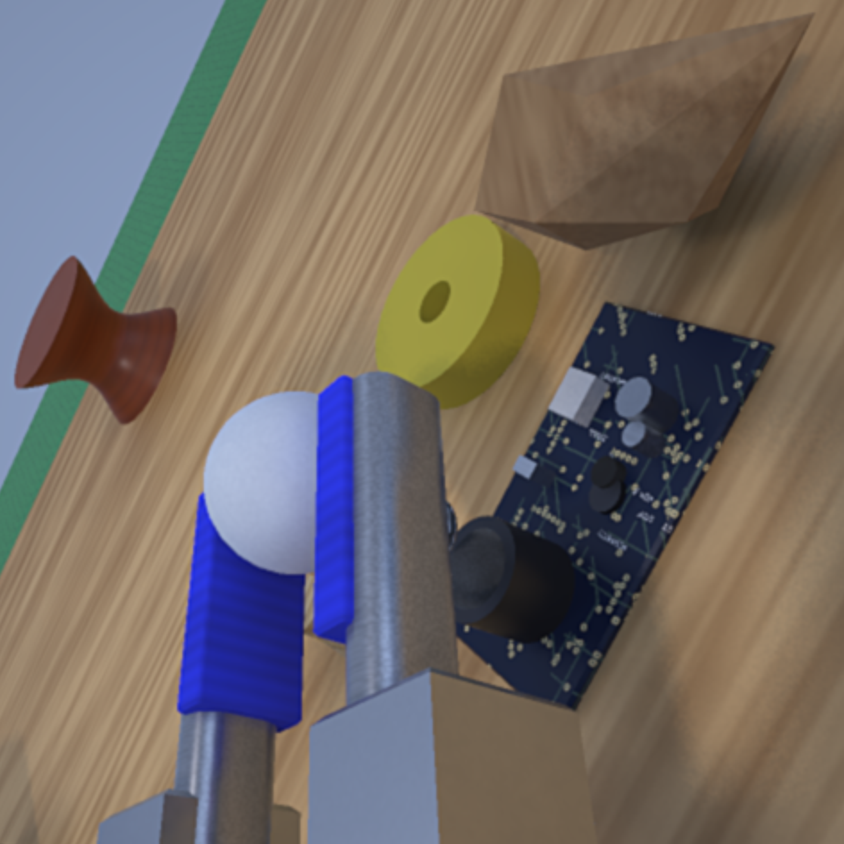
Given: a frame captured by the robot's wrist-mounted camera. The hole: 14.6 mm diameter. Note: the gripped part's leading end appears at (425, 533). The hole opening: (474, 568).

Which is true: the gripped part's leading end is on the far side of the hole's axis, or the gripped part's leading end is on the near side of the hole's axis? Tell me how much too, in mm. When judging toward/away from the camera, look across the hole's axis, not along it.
2 mm to the far side

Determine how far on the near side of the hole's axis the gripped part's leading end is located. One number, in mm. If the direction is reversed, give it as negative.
-2

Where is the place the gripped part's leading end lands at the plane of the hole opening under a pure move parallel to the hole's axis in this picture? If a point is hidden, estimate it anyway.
(473, 552)

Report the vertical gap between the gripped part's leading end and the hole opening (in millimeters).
11

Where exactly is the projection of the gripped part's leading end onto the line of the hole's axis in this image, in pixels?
(426, 550)

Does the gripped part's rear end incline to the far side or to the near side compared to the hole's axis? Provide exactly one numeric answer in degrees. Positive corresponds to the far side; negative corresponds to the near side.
-12.9

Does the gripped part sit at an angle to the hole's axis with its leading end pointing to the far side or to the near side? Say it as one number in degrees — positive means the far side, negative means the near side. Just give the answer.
12.9

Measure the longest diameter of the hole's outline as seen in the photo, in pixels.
85

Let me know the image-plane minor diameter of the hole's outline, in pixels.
54

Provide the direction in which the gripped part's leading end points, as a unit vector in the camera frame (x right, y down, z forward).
[0.61, 0.27, 0.74]

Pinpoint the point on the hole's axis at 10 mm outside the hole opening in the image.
(430, 552)

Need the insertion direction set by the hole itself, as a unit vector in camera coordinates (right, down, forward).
[0.75, 0.32, 0.58]
